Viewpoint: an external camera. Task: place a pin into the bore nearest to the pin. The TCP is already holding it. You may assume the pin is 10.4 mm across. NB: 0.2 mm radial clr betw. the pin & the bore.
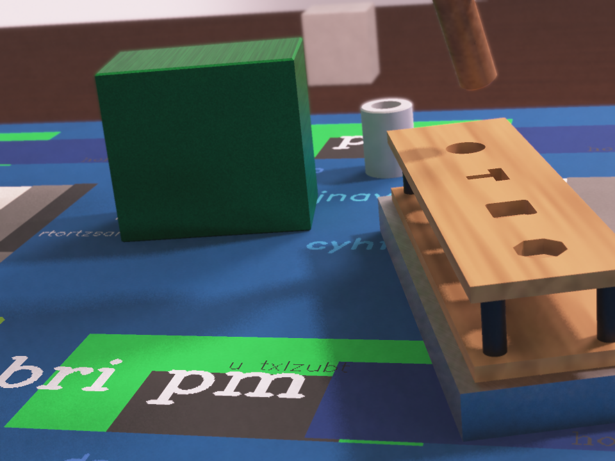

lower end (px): [478, 81]
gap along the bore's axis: 17.1 mm
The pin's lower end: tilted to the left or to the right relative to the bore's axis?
right
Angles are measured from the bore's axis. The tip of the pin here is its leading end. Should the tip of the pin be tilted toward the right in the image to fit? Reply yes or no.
no
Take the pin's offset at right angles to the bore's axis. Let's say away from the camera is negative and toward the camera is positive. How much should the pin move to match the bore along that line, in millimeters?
+3.6 mm
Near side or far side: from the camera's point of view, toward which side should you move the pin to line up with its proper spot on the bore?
Near side
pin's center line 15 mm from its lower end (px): [463, 32]
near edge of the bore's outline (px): [465, 153]
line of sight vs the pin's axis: 64°
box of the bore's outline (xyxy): [445, 142, 485, 153]
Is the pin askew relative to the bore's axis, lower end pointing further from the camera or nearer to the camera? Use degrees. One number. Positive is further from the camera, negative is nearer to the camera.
+13
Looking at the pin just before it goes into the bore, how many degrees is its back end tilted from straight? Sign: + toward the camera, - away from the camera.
+13°
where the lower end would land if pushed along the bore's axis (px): [481, 143]
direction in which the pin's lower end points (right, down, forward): [0.34, 0.80, 0.50]
